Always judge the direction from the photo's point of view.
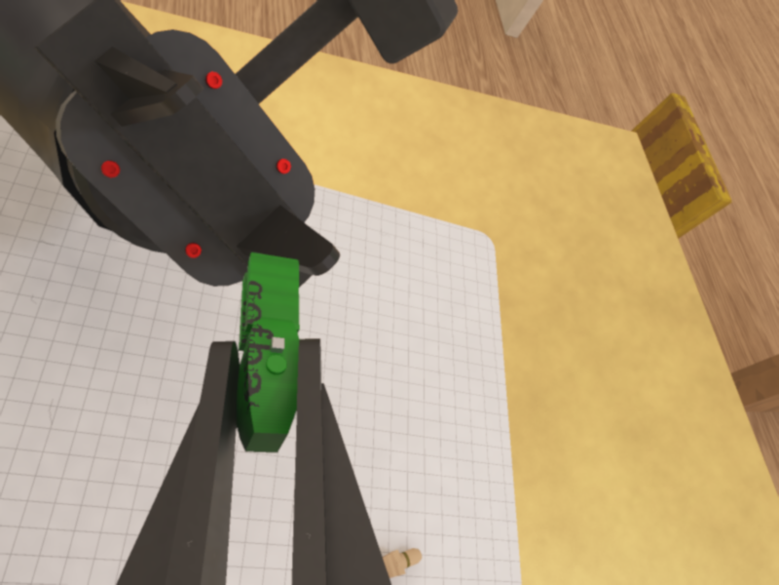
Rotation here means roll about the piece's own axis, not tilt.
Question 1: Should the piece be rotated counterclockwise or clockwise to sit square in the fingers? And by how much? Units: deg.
18° counterclockwise
